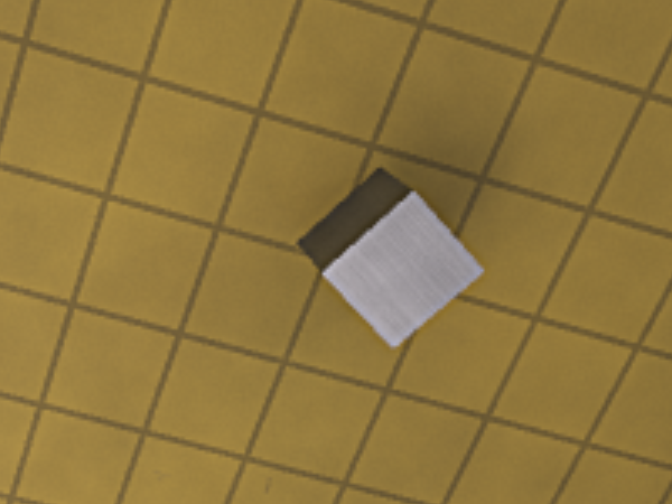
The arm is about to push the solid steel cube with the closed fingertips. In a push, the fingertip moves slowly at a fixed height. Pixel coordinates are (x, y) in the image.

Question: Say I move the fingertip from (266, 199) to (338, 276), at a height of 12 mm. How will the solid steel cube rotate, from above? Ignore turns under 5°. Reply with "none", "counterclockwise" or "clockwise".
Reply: counterclockwise
